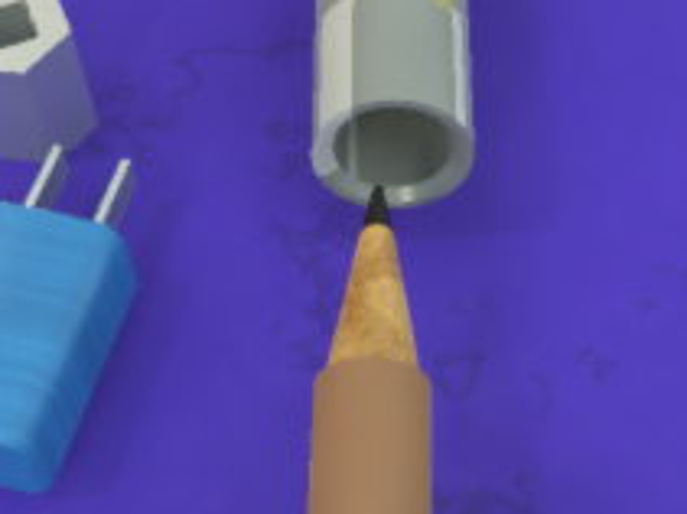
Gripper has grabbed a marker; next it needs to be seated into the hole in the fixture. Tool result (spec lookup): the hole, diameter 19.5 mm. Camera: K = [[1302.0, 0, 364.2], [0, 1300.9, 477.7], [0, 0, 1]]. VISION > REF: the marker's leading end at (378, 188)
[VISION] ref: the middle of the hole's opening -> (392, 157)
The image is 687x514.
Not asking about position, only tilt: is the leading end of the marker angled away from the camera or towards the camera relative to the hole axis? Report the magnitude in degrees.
0°
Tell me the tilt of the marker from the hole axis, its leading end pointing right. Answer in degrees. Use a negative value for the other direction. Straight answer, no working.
1
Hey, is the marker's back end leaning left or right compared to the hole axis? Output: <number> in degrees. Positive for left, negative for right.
1
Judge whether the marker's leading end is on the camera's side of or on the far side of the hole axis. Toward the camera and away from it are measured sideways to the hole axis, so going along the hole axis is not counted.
Camera's side
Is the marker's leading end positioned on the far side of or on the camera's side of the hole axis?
Camera's side
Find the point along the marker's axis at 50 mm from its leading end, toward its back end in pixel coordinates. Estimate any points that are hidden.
(370, 480)
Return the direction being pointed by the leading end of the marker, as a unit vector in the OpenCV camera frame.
[0.03, -0.89, 0.45]
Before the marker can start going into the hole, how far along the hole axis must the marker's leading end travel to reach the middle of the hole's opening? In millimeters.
11.6 mm
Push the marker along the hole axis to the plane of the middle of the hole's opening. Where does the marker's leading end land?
(378, 129)
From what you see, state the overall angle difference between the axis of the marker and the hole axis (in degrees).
1°
